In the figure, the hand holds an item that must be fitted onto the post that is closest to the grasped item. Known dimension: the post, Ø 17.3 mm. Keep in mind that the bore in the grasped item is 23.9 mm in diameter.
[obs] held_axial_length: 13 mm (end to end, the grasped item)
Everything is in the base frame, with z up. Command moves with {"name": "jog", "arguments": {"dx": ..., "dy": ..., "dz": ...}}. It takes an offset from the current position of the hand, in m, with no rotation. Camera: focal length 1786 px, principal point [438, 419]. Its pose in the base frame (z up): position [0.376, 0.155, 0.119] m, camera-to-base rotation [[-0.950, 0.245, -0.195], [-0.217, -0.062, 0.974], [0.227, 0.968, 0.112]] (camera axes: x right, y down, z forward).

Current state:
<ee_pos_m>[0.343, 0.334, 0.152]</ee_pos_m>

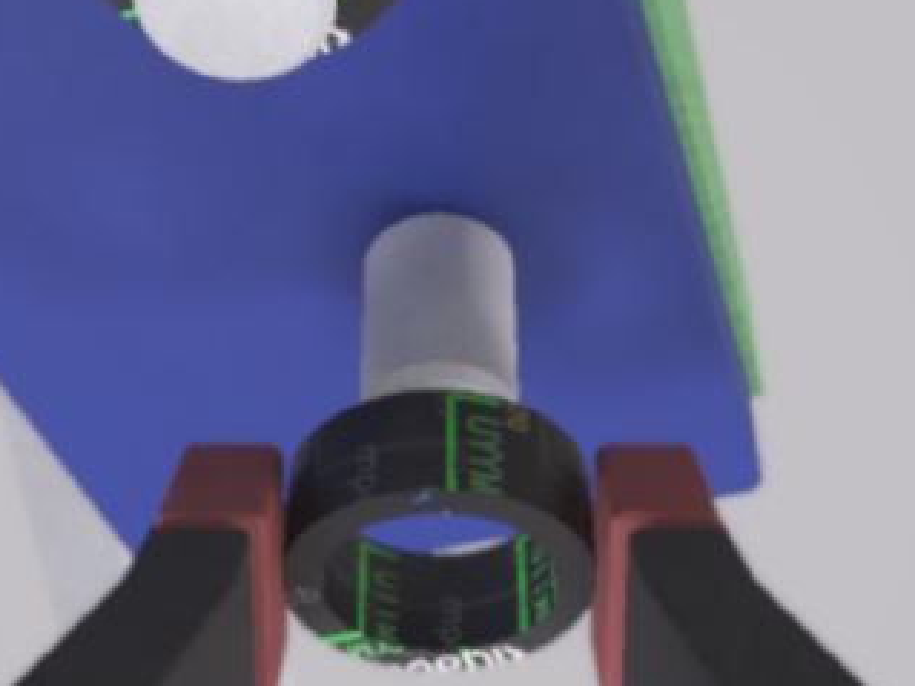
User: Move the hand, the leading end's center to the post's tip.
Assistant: {"name": "jog", "arguments": {"dx": -0.003, "dy": 0.008, "dz": -0.005}}
